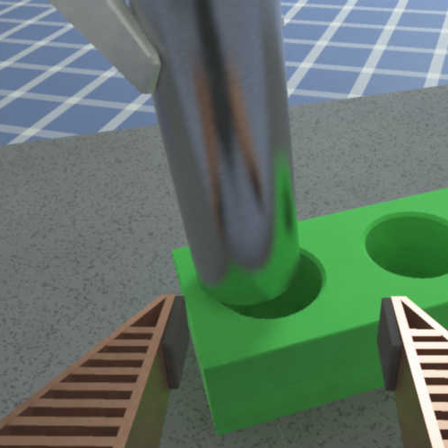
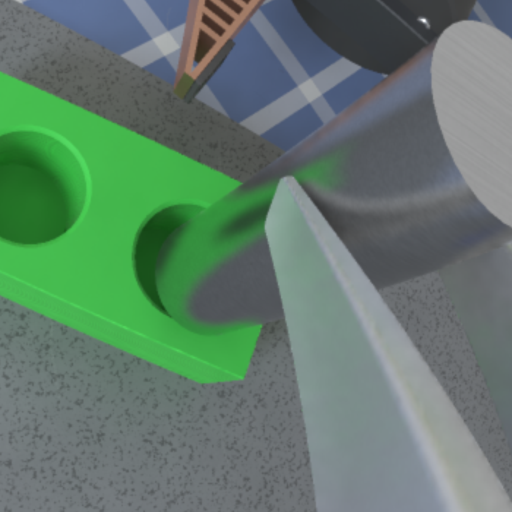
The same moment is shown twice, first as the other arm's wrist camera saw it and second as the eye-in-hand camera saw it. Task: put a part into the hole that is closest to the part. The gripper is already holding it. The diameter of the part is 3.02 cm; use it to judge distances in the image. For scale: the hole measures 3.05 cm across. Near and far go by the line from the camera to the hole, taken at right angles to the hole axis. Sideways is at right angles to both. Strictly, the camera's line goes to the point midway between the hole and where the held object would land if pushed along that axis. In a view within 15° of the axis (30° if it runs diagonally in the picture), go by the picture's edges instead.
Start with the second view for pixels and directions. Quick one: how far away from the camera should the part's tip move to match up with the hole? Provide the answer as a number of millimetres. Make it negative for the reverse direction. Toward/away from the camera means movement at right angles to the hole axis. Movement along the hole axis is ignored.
-0.9
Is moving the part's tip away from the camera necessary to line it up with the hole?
No
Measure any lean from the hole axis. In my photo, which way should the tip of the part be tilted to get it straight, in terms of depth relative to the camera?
Away from the camera
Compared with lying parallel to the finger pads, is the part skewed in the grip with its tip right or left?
Left
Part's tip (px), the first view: (248, 266)
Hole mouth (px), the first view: (269, 278)
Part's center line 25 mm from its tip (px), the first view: (237, 196)
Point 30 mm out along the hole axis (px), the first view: (262, 191)
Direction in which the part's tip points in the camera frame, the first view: [0.07, 0.74, 0.67]
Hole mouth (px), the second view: (191, 259)
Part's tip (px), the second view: (209, 276)
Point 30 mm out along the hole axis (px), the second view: (240, 230)
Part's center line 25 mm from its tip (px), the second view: (257, 254)
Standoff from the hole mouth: 3.2 mm
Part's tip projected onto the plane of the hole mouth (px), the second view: (205, 279)
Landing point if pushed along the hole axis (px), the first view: (249, 275)
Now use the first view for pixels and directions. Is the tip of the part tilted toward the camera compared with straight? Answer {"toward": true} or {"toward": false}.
{"toward": false}
